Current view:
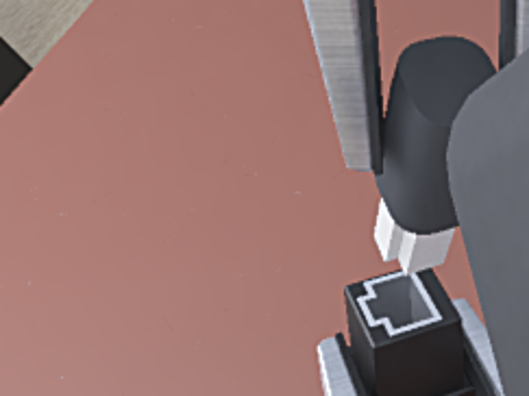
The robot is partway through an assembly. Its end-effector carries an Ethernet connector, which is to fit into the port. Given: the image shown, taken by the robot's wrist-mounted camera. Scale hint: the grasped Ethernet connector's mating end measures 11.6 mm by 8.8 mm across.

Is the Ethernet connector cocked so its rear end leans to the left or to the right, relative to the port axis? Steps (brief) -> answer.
Tip at [411, 240]
30 mm back along its center line: [439, 132]
If it were straight, that would be at [401, 79]
The difference has a component of 32.2 px to the right
At about 7.12 px/mm, that's 32.2 / 7.12 = 4.5 mm
Its rear end leans asin(4.5 / 30) = 9° that way, so its tip points to the left
Answer: right
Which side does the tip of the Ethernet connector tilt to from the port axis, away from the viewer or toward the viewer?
away
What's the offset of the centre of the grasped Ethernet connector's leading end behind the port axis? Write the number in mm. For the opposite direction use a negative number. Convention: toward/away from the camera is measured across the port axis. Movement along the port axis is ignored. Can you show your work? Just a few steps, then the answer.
Tip at [411, 240], port at [401, 300]
Gap along the axis ≈ 12.4 mm
Pushed straight in, it lands at [414, 296]
Its miss has a component of 3.1 px away from the viewer
Scale that way ≈ 4.02 px/mm
Offset = 3.1 / 4.02 = 0.8 mm
Answer: 0.8
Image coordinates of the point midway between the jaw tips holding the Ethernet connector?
[441, 151]
